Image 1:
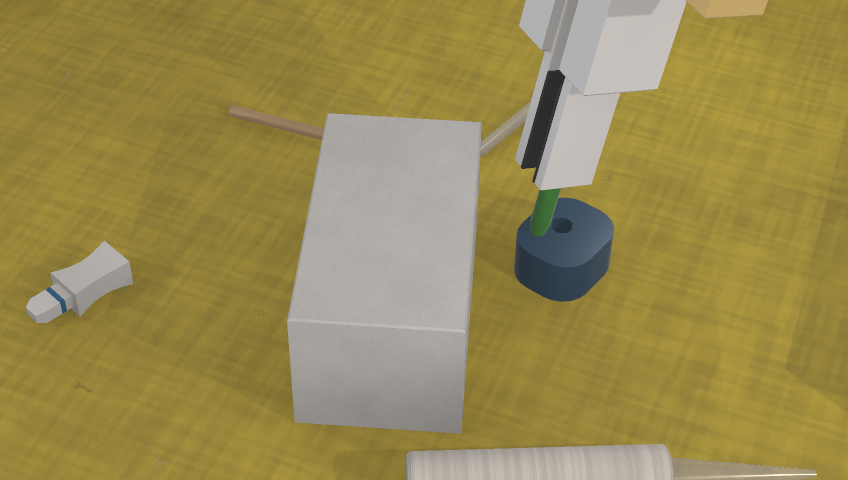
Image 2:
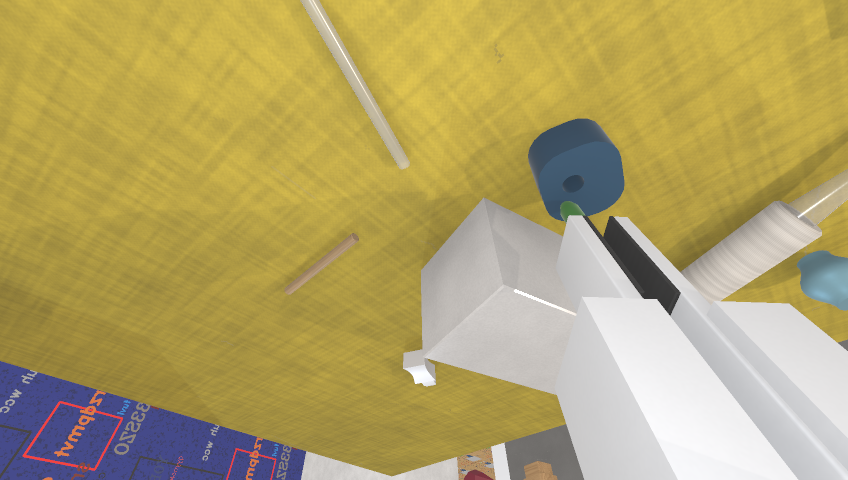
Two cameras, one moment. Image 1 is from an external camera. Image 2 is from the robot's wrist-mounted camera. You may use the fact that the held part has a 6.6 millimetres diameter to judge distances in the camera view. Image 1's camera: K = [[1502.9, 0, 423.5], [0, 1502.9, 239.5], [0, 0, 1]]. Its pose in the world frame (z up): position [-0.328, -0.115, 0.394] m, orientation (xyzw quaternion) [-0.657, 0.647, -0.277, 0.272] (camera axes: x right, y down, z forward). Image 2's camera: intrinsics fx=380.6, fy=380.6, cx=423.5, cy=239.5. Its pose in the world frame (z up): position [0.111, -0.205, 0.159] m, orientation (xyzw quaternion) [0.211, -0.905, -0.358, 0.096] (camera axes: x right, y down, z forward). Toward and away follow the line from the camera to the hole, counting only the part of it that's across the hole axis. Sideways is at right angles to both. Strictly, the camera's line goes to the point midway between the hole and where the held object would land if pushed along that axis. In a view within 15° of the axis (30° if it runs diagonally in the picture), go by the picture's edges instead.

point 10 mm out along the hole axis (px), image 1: [564, 203]
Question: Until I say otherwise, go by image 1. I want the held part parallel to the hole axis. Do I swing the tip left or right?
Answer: right
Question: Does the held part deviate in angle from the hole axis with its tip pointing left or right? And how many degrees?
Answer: 9° left
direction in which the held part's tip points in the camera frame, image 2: [0.02, -0.51, 0.86]
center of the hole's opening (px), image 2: [573, 184]
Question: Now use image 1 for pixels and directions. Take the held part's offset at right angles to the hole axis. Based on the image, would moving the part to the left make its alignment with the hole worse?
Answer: Yes
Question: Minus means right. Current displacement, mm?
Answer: 7.8 mm
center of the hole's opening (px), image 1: [561, 225]
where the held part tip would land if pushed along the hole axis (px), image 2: [566, 205]
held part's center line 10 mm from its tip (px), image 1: [544, 207]
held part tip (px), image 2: [566, 206]
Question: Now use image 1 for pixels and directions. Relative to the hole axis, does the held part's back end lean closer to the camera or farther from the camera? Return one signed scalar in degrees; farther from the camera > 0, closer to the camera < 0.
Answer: +9
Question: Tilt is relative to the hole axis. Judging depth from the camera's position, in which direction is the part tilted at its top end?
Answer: Away from the camera's position
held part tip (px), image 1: [537, 232]
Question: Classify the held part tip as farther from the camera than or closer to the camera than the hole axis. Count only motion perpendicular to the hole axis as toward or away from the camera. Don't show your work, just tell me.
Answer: closer
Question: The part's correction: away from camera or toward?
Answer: Away from the camera.
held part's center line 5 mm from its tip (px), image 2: [571, 212]
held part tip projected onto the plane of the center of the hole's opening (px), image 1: [537, 233]
